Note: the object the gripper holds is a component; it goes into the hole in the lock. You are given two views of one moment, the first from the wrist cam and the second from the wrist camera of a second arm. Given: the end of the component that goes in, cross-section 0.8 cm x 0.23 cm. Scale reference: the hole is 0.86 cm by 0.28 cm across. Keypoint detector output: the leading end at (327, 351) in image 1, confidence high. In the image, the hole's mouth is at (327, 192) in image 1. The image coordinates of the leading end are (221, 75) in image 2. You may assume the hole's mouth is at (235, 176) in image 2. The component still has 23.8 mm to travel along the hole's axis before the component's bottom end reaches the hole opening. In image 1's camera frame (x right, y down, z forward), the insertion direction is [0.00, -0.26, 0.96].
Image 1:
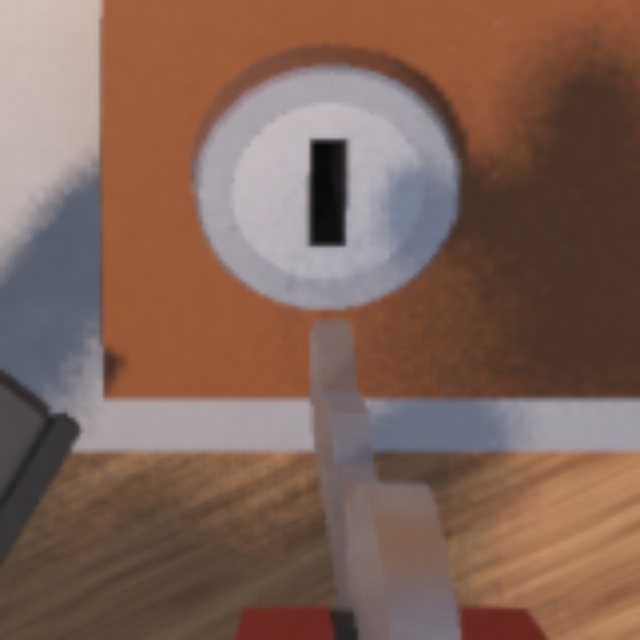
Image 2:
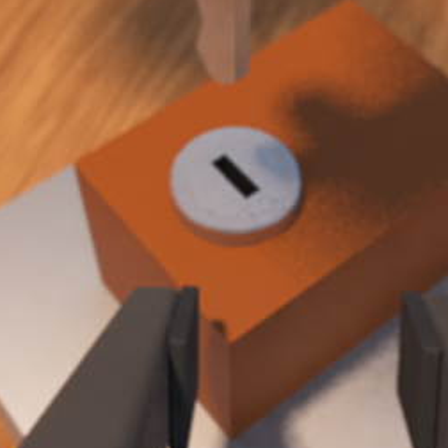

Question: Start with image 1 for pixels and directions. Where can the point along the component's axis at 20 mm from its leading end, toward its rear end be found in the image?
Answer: (357, 521)

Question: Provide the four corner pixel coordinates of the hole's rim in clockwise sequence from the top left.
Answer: (309, 137), (348, 137), (345, 245), (307, 245)

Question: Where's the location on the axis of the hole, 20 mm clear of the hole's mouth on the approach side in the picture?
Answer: (354, 323)

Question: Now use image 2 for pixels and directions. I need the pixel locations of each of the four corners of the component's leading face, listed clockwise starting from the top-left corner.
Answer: (209, 74), (223, 66), (234, 76), (220, 85)

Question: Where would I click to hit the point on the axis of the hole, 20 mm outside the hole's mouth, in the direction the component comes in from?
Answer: (235, 87)

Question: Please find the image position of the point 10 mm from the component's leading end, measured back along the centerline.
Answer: (221, 18)

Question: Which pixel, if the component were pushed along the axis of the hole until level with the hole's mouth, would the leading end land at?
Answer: (223, 183)

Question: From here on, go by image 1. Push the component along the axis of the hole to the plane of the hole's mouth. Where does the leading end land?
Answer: (298, 191)

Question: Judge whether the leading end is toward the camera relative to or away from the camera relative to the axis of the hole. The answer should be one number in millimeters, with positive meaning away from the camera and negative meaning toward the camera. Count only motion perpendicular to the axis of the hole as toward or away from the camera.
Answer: -0.5

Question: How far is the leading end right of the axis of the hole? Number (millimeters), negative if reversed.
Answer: -2.1

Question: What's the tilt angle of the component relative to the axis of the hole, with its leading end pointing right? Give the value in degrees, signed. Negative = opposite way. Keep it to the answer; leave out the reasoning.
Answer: 0
